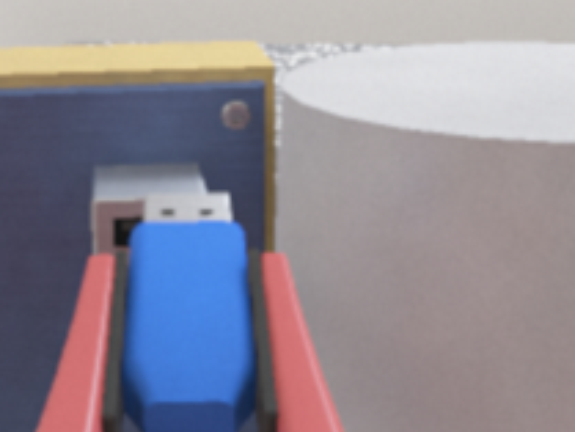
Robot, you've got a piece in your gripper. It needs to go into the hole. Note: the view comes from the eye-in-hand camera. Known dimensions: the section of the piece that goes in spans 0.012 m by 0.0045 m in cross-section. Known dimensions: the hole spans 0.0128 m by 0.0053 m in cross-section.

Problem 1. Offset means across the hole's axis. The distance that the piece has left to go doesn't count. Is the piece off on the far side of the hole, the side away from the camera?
No
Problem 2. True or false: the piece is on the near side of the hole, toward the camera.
True
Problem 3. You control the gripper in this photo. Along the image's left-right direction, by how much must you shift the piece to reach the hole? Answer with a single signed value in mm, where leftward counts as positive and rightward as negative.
+6.1 mm
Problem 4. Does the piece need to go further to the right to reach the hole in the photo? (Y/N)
N
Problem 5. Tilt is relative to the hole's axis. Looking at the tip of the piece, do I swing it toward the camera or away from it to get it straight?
Away
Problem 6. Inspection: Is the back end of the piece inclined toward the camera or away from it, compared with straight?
The back end is inclined 12° away from the camera.
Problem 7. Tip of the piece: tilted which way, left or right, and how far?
6° to the right
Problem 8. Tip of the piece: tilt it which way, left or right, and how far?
6° to the left
